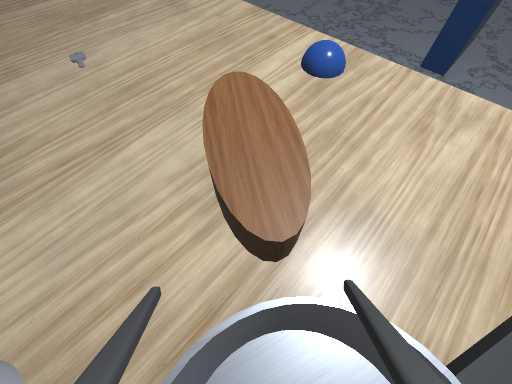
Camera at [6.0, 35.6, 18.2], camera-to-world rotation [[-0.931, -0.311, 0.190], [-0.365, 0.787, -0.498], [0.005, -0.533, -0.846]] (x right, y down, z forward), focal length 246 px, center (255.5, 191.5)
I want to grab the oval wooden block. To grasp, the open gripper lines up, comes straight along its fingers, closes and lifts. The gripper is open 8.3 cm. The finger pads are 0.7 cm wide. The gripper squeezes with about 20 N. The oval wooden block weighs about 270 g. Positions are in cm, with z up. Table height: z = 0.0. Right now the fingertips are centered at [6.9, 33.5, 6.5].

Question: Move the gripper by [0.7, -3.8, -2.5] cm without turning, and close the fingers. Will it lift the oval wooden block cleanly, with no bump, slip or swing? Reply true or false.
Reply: false
